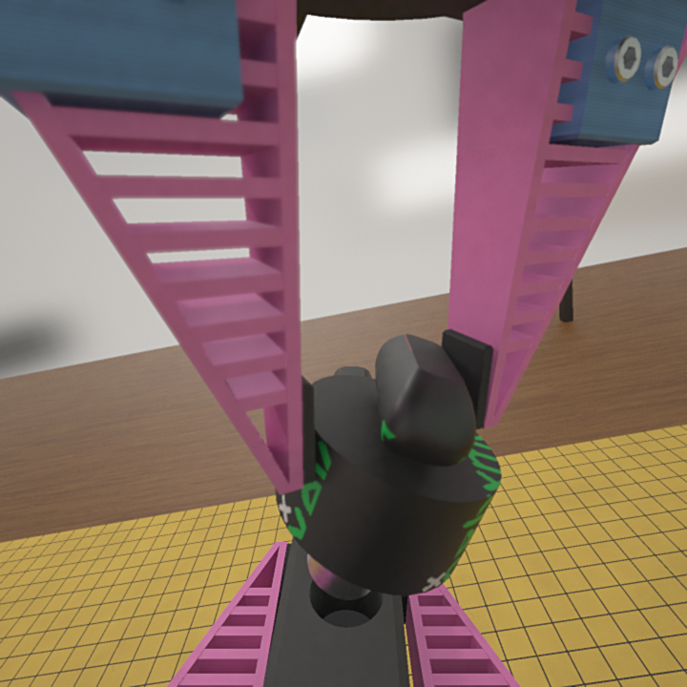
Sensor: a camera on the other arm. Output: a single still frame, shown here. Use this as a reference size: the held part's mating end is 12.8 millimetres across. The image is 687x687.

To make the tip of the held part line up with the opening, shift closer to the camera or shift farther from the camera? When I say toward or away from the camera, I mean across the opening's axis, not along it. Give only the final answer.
farther
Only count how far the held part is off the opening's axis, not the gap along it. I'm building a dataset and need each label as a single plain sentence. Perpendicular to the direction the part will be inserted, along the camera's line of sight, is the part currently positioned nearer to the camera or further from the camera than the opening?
It is positioned nearer to the camera.
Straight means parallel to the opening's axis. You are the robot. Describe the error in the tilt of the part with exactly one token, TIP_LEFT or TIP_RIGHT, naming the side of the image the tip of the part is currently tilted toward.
TIP_LEFT
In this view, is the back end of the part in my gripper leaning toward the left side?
No
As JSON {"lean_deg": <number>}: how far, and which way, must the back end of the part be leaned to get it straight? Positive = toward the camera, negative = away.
{"lean_deg": 2.1}
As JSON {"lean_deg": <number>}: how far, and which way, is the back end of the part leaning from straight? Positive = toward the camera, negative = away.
{"lean_deg": -2.1}
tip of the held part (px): (340, 568)
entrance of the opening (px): (346, 591)
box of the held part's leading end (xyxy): [308, 541, 371, 599]
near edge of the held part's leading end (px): (340, 598)
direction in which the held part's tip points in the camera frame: [-0.32, 0.90, 0.29]
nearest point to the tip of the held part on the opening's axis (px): (346, 552)
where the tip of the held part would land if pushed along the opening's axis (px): (340, 607)
